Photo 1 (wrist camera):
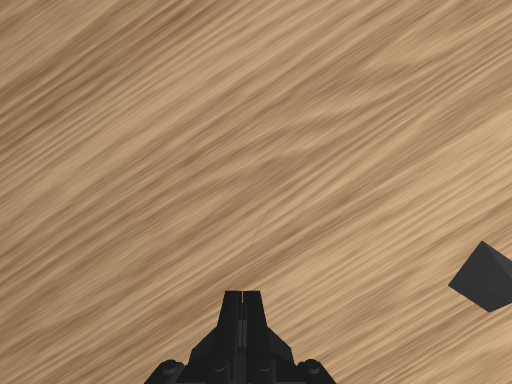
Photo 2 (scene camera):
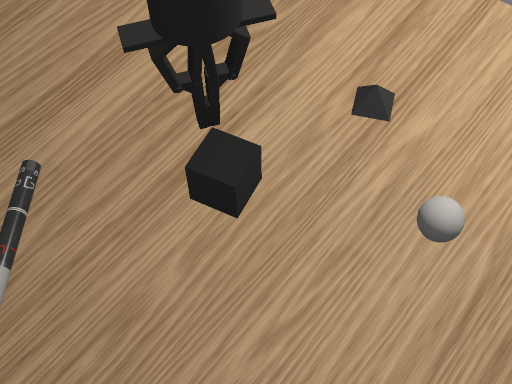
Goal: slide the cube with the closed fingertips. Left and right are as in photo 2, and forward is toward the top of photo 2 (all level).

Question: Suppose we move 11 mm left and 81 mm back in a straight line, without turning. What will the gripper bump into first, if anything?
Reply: The cube
